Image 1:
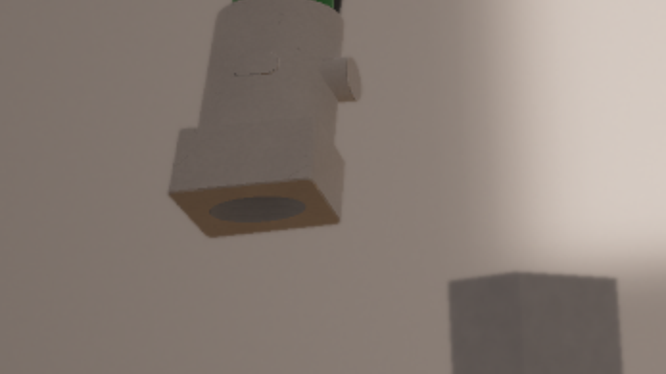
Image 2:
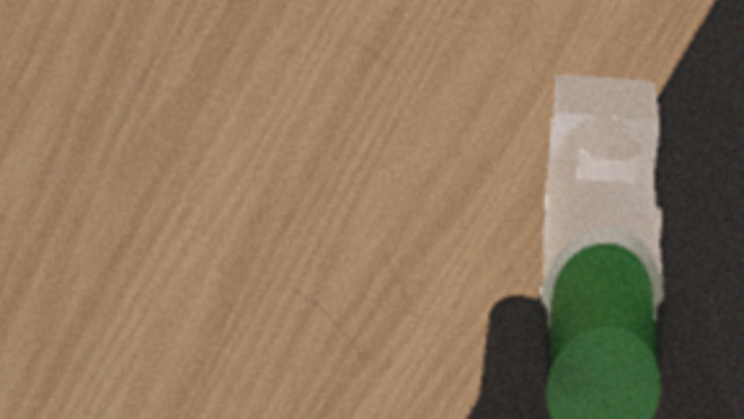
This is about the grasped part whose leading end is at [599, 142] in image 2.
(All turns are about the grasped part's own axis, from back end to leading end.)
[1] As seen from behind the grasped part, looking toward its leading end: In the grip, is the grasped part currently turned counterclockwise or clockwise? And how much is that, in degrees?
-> Clockwise, 6 deg
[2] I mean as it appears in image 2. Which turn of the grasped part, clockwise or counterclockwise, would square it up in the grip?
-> Counterclockwise
